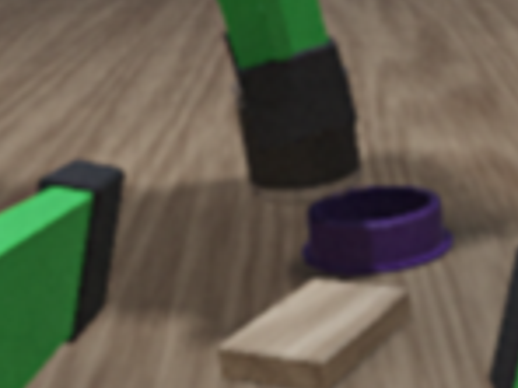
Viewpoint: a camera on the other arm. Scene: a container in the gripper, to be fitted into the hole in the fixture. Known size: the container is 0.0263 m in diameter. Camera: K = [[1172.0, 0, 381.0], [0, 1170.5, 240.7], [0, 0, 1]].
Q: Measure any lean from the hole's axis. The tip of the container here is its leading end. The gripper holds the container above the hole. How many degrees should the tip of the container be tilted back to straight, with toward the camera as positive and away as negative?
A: +4°

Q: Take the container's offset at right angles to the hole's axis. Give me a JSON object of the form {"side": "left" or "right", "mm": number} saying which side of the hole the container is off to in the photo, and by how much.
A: {"side": "left", "mm": 15}
